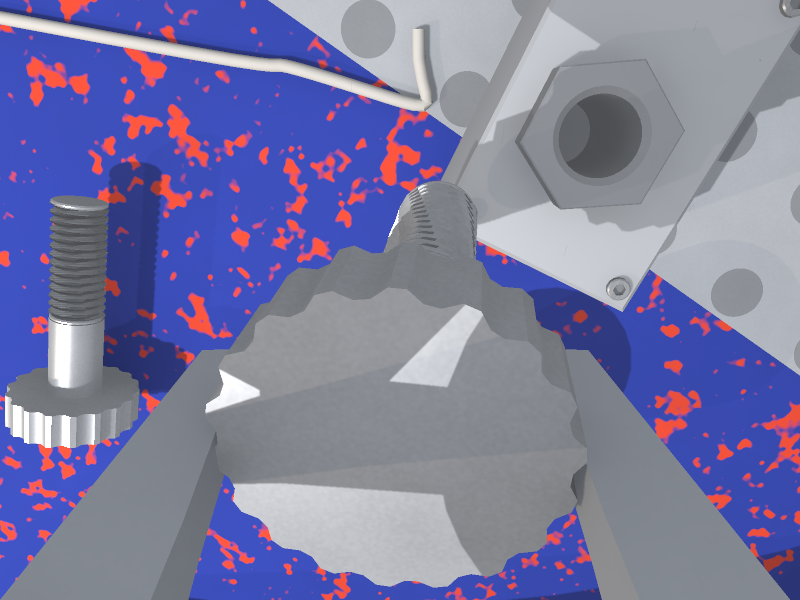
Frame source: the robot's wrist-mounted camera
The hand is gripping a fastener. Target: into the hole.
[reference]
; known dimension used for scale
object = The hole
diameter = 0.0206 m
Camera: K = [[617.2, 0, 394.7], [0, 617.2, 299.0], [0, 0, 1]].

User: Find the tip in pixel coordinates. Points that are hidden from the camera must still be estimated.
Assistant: (437, 217)

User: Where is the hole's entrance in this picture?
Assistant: (602, 136)

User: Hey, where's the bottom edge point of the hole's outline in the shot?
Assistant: (598, 178)

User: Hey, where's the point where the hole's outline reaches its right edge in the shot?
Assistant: (644, 136)

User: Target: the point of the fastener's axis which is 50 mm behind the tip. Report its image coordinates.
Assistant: (419, 310)

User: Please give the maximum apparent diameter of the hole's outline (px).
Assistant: 89 px

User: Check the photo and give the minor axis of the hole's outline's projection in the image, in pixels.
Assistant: 80 px

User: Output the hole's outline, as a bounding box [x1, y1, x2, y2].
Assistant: [560, 93, 644, 178]

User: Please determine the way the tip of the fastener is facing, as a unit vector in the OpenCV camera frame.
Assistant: [0.13, -0.46, 0.88]

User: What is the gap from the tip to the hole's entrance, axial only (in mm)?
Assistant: 4.4 mm

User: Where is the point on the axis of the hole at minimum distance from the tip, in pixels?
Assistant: (607, 137)

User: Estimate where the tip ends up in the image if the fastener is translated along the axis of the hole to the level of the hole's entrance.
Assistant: (437, 214)

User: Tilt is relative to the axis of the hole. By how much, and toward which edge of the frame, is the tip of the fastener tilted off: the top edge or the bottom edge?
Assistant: 11° toward the top edge

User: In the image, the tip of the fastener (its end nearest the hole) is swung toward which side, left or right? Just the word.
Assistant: right

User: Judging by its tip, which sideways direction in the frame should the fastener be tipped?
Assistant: Left

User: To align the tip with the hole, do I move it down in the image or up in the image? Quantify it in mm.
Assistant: up, 19.6 mm

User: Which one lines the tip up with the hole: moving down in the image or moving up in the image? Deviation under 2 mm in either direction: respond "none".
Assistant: up

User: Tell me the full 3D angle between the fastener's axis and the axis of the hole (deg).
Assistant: 12°
